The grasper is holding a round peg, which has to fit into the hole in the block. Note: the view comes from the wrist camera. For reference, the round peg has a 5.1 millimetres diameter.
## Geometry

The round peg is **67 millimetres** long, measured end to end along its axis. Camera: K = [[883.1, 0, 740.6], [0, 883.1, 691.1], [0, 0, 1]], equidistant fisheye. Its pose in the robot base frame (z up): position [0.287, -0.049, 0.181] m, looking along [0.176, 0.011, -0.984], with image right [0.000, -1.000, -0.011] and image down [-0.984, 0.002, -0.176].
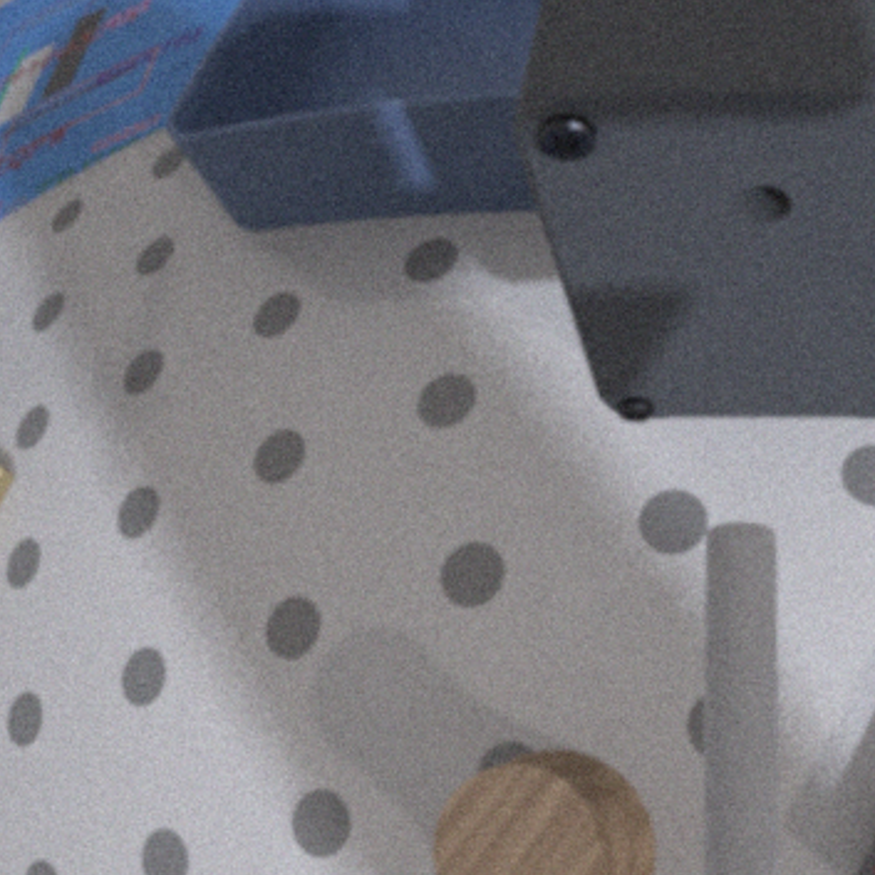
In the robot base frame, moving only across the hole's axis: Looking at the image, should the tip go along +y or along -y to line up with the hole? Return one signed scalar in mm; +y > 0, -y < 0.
-2.1

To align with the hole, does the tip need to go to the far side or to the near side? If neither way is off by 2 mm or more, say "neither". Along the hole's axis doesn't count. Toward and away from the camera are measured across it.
Far side

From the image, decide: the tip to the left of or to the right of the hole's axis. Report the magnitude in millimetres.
Left, 2.0 mm

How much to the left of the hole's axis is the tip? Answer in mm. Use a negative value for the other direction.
2.0

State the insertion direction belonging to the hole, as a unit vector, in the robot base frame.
[1.00, 0.00, 0.00]

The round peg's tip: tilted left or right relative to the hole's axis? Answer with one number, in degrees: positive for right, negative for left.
0

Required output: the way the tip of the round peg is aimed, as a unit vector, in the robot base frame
[1.00, 0.00, 0.00]

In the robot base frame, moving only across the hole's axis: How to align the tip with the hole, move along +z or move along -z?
-z

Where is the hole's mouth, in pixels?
[762, 204]

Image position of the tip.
[741, 534]

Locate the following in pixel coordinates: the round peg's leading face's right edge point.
[776, 534]

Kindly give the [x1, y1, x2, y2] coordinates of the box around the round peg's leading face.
[706, 522, 776, 546]

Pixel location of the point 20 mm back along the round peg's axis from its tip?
[741, 812]

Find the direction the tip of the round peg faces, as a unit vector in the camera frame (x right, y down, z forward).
[0.00, -0.98, 0.18]

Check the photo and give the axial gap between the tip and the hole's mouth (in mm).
40.2 mm

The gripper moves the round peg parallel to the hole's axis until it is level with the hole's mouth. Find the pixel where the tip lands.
[741, 139]
